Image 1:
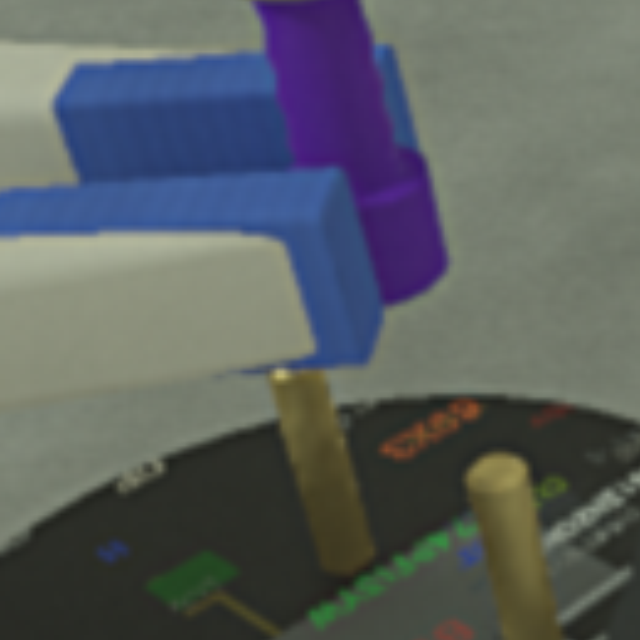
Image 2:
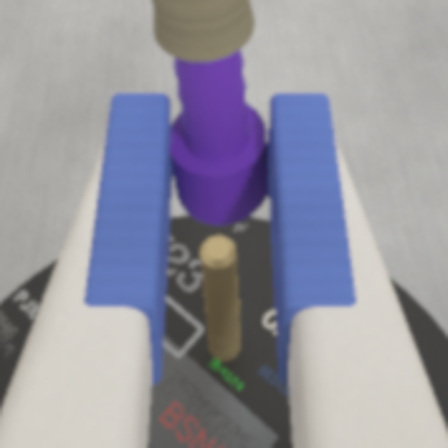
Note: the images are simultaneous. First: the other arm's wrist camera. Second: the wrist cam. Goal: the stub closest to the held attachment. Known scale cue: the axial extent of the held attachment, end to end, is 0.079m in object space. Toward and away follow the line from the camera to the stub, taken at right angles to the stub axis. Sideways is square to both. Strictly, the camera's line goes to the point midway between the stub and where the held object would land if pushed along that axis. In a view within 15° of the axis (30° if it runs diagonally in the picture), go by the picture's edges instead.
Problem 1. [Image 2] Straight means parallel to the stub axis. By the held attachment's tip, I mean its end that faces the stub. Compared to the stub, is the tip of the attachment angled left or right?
Right.
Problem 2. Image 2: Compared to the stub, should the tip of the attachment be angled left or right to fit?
Left.
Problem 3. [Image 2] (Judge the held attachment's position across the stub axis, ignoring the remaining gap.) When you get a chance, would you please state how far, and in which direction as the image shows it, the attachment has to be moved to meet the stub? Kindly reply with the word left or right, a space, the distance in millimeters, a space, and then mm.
left 2 mm
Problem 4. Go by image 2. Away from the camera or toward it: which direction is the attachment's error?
Toward the camera.
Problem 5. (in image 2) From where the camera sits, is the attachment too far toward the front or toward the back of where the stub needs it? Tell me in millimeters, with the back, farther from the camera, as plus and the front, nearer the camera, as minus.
-7 mm
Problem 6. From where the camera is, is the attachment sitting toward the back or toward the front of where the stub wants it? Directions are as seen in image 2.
front
